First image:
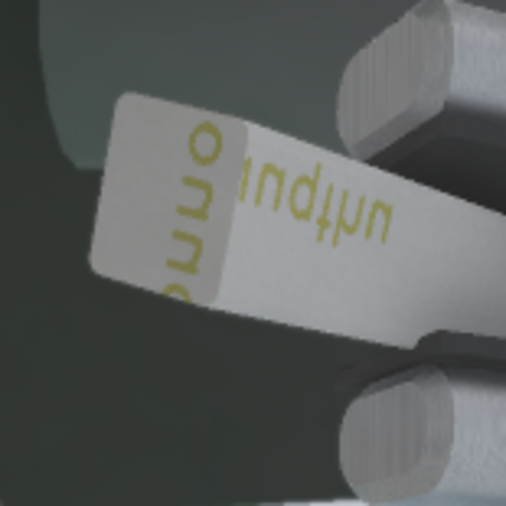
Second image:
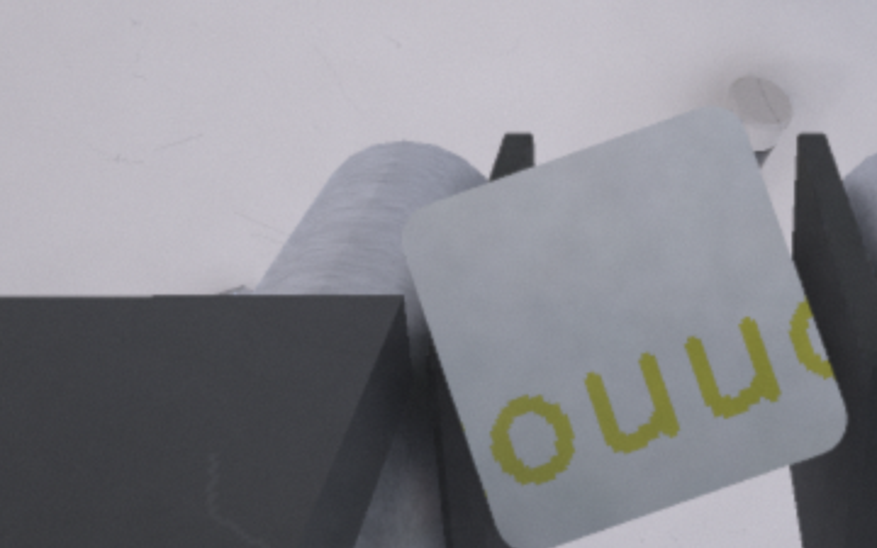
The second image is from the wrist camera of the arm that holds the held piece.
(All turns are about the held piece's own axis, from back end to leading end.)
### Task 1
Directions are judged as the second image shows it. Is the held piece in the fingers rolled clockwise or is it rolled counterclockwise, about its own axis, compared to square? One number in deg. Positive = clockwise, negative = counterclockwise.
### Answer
-19
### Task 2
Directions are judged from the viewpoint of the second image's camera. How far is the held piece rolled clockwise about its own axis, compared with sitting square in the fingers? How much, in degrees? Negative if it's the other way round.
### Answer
-19
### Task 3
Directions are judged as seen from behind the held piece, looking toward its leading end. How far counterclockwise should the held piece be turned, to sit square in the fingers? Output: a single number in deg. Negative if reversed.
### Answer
-19
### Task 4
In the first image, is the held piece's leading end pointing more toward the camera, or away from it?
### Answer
toward
